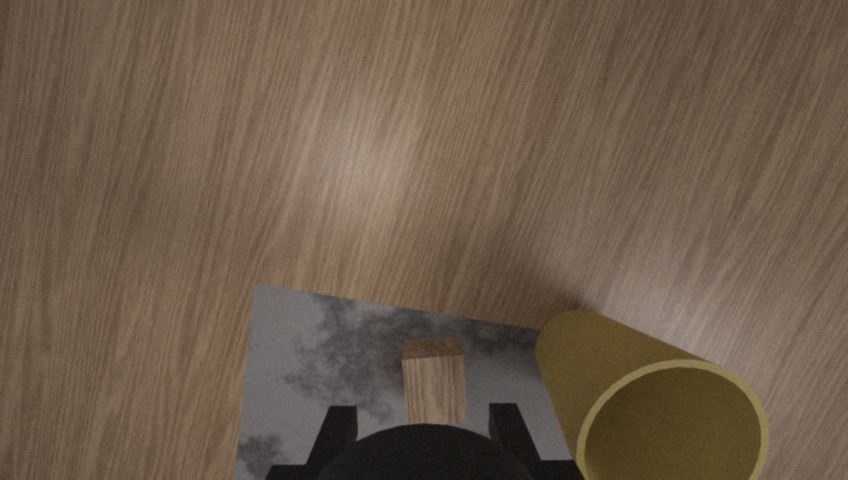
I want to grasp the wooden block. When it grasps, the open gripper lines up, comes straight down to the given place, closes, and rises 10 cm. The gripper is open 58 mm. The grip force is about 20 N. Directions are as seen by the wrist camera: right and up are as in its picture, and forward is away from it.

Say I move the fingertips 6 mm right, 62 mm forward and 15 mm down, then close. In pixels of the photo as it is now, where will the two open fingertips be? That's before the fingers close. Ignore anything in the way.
[385, 391] and [479, 389]

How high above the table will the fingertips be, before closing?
31 mm

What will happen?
The fingers miss it, and close on air.
